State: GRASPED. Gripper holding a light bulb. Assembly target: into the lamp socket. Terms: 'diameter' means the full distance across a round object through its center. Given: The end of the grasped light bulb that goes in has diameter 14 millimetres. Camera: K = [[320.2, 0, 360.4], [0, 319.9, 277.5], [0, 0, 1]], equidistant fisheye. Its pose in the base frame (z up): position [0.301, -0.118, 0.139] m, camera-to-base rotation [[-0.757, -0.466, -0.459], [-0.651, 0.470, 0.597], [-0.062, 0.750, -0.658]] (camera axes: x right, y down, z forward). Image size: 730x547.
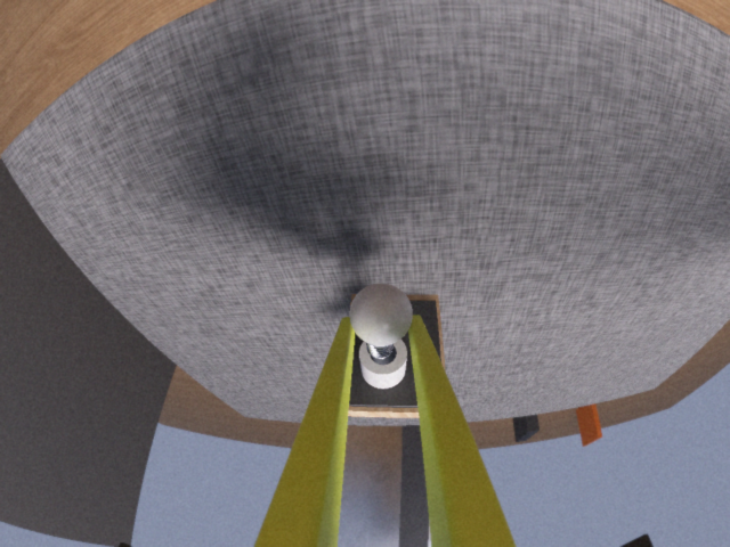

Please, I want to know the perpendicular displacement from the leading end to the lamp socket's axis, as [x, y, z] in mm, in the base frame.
[-1.2, -1.2, 0.0]
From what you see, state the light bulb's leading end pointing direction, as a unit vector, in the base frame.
[-0.67, 0.74, 0.00]
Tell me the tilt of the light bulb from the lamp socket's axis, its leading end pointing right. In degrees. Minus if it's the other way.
-2
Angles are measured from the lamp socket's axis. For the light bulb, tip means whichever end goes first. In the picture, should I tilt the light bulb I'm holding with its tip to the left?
No
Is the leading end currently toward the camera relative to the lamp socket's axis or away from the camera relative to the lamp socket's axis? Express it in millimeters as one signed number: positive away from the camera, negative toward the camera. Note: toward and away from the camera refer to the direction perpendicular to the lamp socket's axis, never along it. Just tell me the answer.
+0.1
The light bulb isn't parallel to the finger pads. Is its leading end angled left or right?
left
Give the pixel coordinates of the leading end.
(379, 348)
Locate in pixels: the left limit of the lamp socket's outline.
(369, 353)
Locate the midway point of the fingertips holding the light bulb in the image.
(381, 322)
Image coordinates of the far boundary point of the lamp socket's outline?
(382, 341)
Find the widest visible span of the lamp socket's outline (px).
27 px
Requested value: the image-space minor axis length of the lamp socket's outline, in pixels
24 px
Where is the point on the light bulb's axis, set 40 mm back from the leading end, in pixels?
(381, 301)
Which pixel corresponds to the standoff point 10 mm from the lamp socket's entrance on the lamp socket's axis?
(382, 343)
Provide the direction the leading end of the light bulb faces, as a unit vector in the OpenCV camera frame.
[0.03, 0.66, 0.75]
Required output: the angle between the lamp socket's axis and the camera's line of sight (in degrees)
28°
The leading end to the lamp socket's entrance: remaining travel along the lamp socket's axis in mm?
5.4 mm
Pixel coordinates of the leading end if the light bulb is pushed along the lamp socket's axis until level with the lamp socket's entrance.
(379, 352)
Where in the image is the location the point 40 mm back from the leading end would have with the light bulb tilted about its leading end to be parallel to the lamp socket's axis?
(377, 301)
